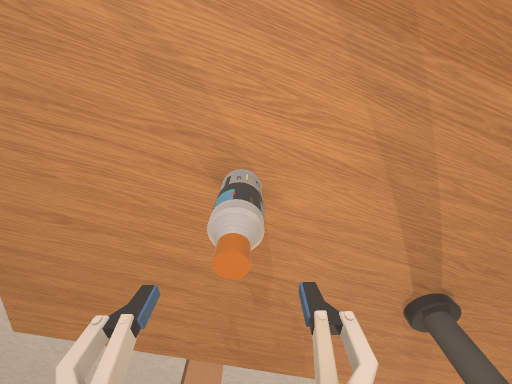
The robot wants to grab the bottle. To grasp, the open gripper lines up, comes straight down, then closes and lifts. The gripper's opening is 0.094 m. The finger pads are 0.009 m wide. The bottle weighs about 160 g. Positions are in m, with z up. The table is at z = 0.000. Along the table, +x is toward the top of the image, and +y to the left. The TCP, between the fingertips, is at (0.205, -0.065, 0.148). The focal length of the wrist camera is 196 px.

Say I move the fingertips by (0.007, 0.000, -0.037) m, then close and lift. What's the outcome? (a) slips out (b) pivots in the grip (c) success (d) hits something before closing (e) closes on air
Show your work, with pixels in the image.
Open fingertips: (177, 243) and (291, 241)
Their height above the table: 0.111 m
Way in: clear.
The fingers overlap it by 0.023 m from their tips.
Width at the pads: 0.028 m
Once gripped, the pads press on it about 15° from head-on.
Weight: about 160 g
Center of mass: (238, 209), 0.002 m horizontally from the middle of where it's gripped
The pads can hold that.
Answer: c
